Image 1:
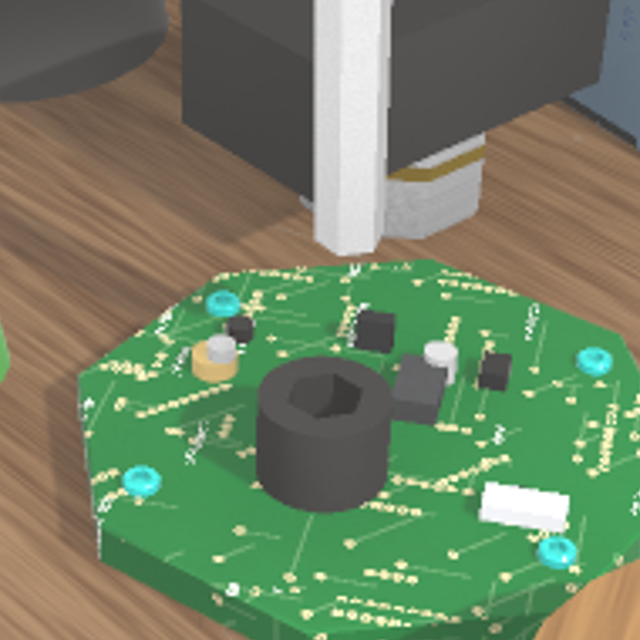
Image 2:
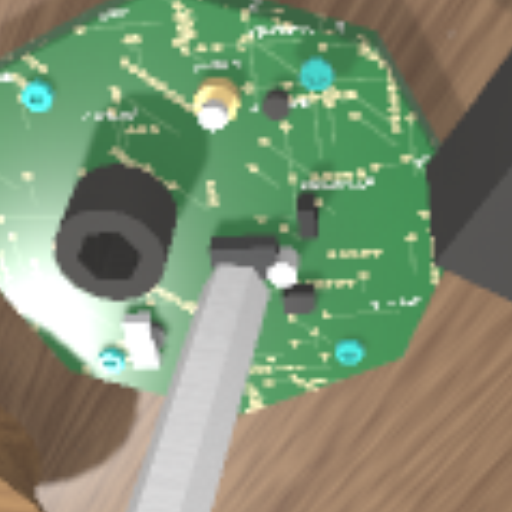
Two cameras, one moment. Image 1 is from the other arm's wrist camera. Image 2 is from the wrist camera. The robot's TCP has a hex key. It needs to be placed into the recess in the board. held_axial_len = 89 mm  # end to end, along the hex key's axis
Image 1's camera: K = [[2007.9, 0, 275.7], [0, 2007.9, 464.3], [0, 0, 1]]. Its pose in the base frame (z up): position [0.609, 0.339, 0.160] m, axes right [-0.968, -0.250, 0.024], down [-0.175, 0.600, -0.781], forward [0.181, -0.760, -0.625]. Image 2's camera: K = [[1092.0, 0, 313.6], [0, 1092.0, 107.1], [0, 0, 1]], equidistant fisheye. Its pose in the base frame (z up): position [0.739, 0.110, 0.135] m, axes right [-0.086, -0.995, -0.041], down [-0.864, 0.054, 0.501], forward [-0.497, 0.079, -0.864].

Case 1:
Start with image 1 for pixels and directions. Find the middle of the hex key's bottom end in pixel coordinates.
[349, 238]
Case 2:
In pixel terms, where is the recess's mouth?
[325, 395]
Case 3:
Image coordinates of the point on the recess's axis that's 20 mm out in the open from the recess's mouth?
[332, 253]
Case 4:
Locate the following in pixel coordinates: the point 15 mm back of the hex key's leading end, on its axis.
[351, 137]
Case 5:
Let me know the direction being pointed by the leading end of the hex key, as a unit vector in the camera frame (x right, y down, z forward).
[0.01, 0.72, 0.69]
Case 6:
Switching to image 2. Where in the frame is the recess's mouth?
[108, 256]
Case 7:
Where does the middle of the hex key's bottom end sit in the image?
[237, 286]
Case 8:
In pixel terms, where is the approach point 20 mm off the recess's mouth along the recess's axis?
[79, 353]
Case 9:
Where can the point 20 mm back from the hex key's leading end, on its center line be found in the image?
[204, 394]
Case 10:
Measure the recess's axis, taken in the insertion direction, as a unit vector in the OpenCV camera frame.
[0.04, -0.50, 0.86]
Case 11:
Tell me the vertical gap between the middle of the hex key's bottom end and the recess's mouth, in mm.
10 mm
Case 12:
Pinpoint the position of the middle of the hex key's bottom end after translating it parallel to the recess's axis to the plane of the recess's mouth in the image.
[244, 240]
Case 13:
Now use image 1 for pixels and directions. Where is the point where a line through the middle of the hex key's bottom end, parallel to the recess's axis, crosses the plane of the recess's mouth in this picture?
[345, 304]
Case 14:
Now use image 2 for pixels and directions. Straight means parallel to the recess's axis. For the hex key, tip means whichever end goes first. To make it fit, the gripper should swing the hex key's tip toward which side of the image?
Left
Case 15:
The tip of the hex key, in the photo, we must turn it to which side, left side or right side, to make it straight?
left
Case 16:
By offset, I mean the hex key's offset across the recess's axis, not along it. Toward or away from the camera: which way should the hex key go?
Away from the camera
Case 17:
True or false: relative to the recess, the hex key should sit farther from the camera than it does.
True
